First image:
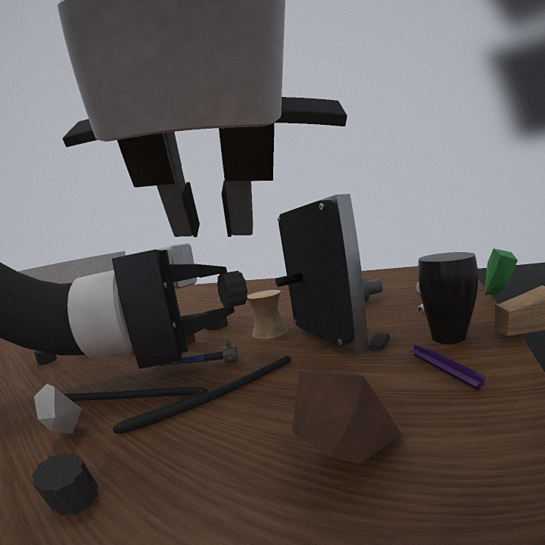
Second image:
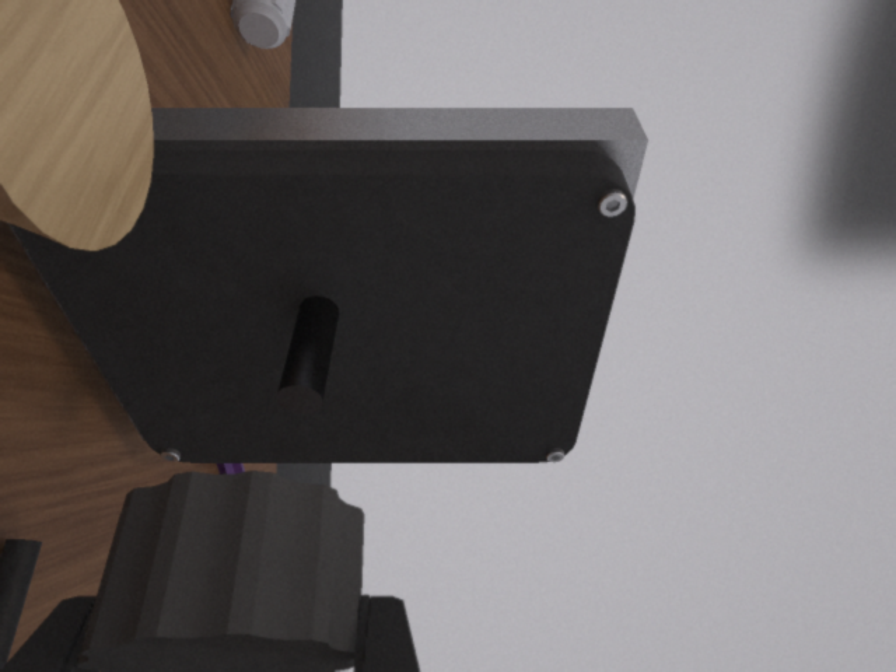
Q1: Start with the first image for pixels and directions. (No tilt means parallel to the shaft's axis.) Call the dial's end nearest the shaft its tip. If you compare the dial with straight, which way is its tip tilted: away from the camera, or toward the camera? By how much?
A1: Away from the camera, 7 degrees
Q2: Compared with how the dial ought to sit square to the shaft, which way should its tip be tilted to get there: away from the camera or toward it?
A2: Toward it
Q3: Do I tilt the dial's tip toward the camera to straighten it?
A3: Yes.
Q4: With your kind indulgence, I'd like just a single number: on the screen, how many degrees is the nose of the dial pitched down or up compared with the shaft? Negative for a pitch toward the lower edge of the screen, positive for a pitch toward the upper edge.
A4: -2°
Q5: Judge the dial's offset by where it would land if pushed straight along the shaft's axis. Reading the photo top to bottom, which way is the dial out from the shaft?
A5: Toward the top
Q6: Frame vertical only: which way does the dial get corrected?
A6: Toward the bottom
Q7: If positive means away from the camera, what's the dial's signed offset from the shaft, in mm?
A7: +13.0 mm
